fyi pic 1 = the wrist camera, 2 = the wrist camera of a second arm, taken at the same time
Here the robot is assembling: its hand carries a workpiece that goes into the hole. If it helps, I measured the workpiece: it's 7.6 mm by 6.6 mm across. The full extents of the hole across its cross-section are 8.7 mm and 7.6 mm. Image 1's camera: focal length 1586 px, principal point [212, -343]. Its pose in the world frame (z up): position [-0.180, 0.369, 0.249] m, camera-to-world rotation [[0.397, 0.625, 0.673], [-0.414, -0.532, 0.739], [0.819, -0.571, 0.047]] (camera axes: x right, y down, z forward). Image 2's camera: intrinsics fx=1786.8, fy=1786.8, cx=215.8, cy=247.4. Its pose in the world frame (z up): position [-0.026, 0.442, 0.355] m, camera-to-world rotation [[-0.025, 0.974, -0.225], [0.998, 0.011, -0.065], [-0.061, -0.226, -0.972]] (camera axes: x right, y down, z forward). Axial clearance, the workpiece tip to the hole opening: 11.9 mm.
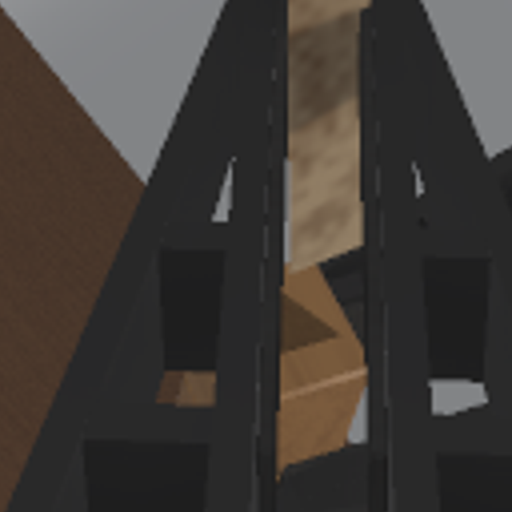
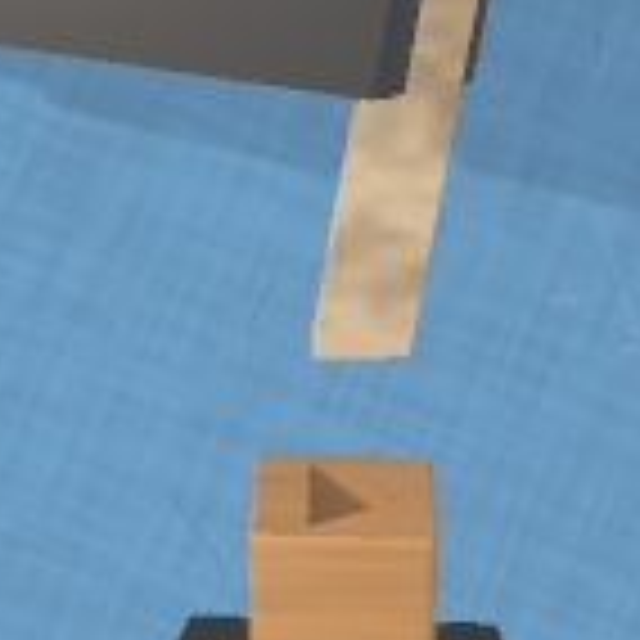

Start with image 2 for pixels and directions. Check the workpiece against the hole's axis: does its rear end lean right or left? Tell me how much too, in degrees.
Right, 9.0 degrees

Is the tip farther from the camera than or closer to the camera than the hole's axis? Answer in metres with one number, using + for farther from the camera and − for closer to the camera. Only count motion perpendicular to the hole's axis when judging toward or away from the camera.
0.000

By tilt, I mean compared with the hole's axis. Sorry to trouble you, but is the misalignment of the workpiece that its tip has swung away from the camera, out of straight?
No
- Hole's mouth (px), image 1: [289, 324]
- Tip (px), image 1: [316, 241]
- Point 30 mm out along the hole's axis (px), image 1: [361, 99]
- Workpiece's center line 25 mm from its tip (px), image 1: [316, 20]
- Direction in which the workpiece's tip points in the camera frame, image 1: [0.03, 0.89, 0.45]
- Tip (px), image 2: [345, 346]
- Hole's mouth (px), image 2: [343, 494]
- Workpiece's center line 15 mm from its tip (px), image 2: [384, 134]
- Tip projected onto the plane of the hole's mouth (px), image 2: [343, 494]
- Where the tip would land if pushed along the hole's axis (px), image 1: [289, 325]

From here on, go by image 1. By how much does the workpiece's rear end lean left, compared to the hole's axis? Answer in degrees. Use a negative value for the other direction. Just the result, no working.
12.6

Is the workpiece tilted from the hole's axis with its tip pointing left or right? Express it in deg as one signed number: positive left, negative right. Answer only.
-12.6
